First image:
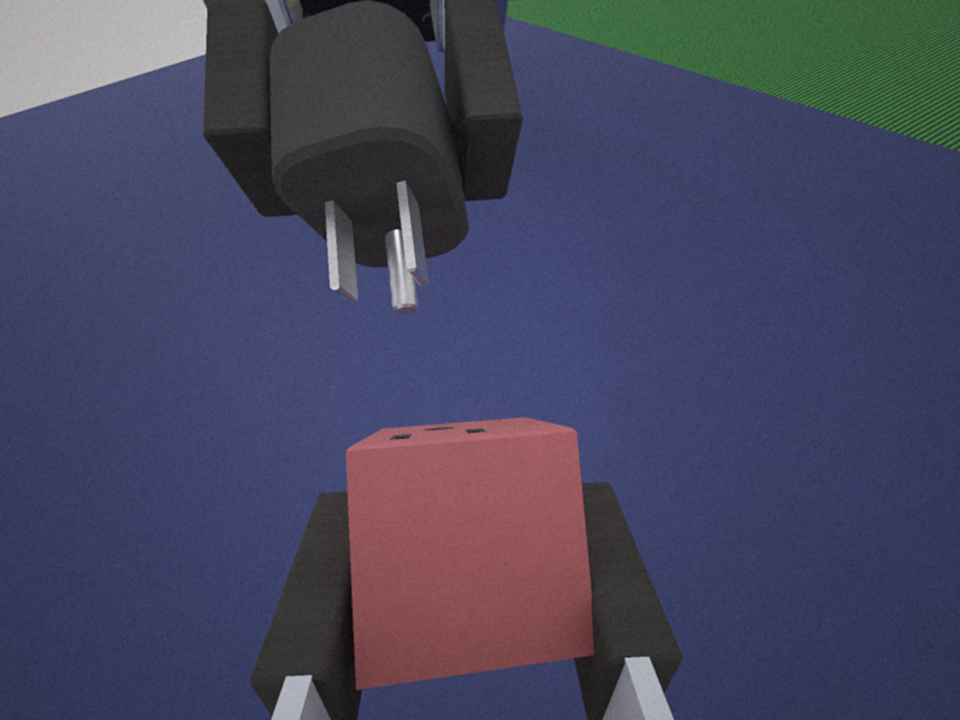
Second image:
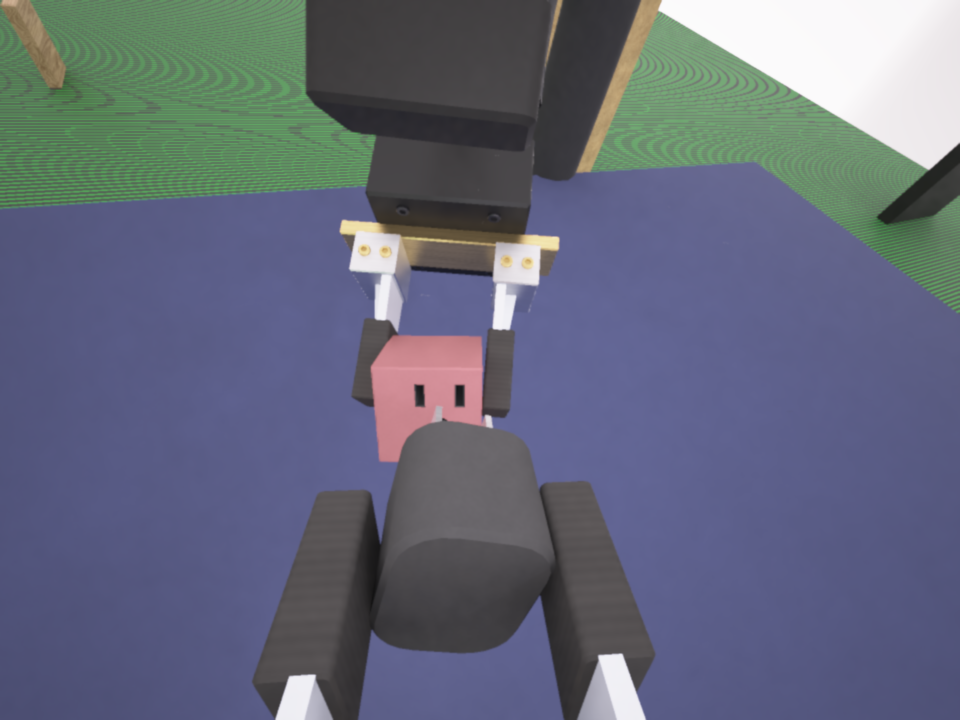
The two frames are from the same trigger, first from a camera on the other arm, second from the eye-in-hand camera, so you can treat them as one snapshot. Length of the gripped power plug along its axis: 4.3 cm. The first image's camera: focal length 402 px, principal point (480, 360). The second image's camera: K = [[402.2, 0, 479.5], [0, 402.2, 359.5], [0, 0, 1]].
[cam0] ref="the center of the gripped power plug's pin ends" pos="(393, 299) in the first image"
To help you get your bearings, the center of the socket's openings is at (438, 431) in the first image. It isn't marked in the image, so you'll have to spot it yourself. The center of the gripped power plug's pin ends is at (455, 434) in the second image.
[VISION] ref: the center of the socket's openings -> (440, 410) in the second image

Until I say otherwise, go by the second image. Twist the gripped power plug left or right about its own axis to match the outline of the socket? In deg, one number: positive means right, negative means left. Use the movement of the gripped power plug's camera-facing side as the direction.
-16
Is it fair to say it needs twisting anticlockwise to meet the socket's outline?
Yes
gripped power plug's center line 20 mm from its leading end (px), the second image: (456, 495)
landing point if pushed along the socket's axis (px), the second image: (459, 394)
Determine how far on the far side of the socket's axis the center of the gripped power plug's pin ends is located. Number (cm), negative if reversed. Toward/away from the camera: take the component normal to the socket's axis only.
-0.65
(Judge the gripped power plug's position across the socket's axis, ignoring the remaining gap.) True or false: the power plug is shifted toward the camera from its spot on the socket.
True
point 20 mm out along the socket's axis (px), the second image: (433, 444)
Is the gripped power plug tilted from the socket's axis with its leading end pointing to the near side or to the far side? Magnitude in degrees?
near side, 10°
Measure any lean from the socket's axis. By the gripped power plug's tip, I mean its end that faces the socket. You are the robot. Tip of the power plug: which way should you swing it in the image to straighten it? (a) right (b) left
a
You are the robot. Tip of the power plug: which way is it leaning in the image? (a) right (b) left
b
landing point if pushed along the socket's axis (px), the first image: (401, 437)
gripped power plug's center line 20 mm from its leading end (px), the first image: (383, 201)
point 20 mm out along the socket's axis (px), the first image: (431, 324)
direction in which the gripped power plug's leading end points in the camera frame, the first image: [0.15, 0.95, -0.26]
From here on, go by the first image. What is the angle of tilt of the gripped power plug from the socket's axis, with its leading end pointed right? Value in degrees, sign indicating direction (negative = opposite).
+3
